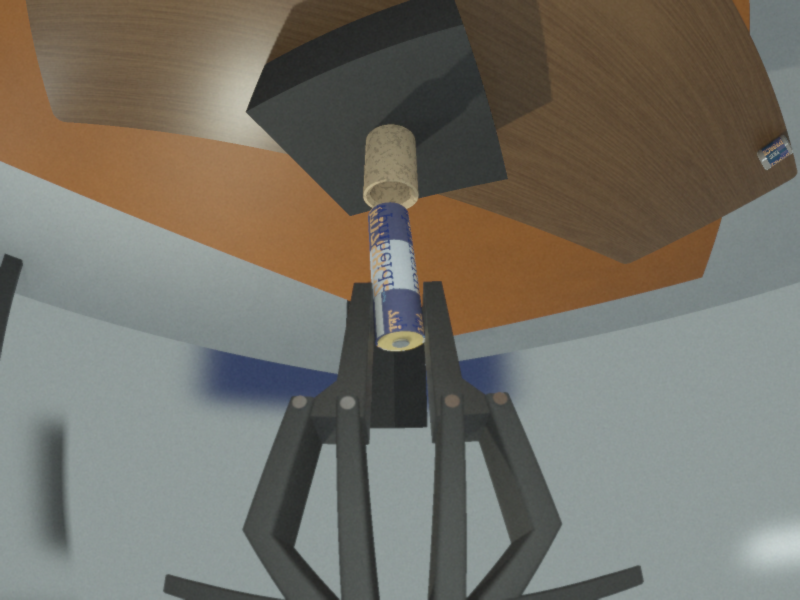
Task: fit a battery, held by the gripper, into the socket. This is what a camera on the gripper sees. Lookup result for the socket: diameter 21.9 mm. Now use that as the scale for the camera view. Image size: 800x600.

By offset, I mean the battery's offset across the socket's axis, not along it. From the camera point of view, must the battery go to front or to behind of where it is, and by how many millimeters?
To front, 3 mm
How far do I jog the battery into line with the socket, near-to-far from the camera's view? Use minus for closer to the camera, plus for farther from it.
-3 mm
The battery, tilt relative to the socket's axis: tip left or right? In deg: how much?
left, 4°
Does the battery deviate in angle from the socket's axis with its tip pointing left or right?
left
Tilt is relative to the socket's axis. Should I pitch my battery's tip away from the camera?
No.
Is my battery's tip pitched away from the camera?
Yes.
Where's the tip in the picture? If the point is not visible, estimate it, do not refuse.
[388, 216]
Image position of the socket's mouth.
[390, 196]
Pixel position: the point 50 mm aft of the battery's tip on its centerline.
[396, 299]
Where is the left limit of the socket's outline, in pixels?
[370, 196]
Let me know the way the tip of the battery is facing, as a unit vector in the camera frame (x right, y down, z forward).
[-0.09, -0.86, 0.50]
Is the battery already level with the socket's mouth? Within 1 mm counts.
no
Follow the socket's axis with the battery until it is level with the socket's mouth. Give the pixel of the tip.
[388, 199]
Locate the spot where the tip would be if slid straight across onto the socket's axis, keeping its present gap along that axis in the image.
[391, 213]
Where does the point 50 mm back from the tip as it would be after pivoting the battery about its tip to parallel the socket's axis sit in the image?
[388, 308]
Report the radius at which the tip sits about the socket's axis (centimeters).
0.3 cm
